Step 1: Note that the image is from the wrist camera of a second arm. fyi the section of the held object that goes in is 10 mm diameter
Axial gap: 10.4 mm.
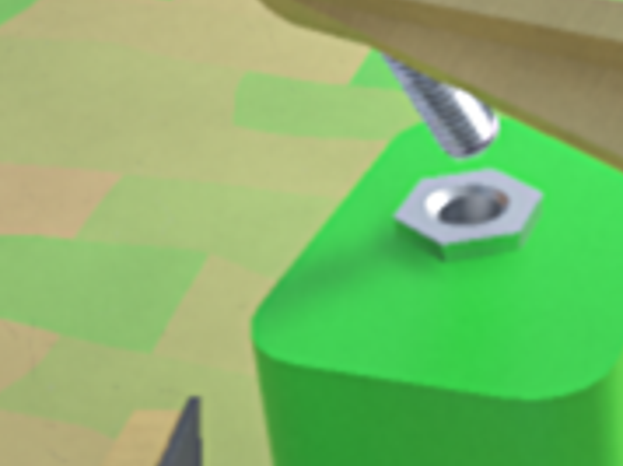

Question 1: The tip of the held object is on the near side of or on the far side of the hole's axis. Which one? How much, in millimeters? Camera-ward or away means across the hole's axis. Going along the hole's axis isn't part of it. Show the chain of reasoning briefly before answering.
Tip at (470, 135), hole at (468, 204)
Gap along the axis ≈ 10.4 mm
Pushed straight in, it lands at (474, 192)
Its miss has a component of 11.5 px to the far side
Scale that way ≈ 3.13 px/mm
Offset = 11.5 / 3.13 = 3.7 mm
Answer: far side, 3.7 mm
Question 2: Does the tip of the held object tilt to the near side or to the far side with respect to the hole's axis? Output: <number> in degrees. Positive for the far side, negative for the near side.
23
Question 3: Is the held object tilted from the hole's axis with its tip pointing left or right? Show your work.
Tip at (470, 135)
10 mm back along its center line: (446, 97)
If it were straight, that would be at (465, 77)
The difference has a component of 20.2 px left
At about 6.56 px/mm, that's 20.2 / 6.56 = 3.1 mm
Its rear end leans asin(3.1 / 10) = 18° that way, so its tip points right
Answer: right
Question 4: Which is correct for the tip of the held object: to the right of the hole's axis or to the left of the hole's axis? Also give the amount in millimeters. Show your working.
Tip at (470, 135), hole at (468, 204)
Gap along the axis ≈ 10.4 mm
Pushed straight in, it lands at (474, 192)
Its miss has a component of 7.4 px right
Scale that way ≈ 6.32 px/mm
Offset = 7.4 / 6.32 = 1.2 mm
Answer: right, 1.2 mm
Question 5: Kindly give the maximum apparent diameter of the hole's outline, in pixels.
67 px
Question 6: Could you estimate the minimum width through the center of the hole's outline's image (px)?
34 px
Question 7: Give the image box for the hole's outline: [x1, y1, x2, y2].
[435, 188, 502, 222]
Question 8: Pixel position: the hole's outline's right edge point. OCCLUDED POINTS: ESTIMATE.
(502, 202)
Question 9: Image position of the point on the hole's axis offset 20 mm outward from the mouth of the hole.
(458, 90)
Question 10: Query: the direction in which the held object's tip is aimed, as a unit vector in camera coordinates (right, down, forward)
[0.40, 0.56, 0.73]
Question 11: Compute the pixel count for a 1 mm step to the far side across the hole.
3.2
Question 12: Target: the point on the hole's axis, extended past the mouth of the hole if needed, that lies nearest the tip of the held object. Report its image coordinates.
(463, 146)
